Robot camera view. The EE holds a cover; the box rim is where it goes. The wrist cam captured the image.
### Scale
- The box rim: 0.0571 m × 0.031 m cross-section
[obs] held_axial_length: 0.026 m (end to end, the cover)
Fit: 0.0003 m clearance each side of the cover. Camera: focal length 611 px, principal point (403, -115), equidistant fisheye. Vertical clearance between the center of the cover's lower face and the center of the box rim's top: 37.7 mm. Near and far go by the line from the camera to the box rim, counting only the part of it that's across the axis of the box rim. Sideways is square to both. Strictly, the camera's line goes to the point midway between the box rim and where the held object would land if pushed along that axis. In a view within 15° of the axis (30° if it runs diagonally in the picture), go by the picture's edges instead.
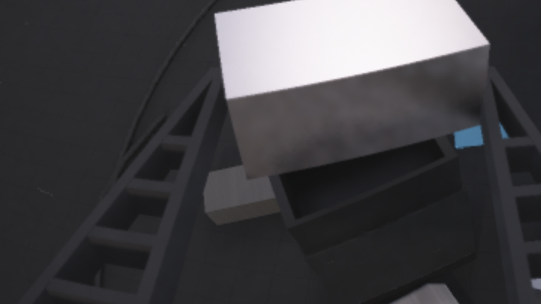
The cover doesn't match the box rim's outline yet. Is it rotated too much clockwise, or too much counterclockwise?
It's rotated too much clockwise.
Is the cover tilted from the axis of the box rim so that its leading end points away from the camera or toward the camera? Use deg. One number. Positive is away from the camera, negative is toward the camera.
-10
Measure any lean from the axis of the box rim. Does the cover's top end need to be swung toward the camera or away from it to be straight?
The top end needs to be swung toward the camera.
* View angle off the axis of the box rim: 31°
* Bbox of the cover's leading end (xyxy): [231, 51, 482, 180]
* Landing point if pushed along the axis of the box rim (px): (375, 175)
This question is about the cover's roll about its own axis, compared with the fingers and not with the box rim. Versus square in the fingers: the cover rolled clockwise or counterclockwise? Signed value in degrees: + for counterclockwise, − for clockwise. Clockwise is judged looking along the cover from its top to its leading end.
18
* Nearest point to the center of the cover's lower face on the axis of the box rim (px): (328, 89)
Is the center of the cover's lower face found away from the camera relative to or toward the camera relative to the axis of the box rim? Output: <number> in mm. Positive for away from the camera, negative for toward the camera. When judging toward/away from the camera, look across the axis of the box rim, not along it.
-9
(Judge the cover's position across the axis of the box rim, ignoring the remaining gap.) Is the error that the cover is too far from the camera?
No
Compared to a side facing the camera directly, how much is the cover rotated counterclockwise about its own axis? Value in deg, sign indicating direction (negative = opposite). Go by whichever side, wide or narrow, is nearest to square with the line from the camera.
12
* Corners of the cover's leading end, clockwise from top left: (231, 92), (434, 51), (482, 125), (247, 180)
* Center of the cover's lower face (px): (350, 111)
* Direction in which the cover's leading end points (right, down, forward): [0.01, 0.93, 0.38]
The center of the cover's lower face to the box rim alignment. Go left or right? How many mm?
4 mm left
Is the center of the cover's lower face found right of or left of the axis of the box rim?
Right
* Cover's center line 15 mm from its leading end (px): (347, 67)
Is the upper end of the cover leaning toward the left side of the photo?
No
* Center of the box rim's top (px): (355, 155)
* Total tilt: 15°
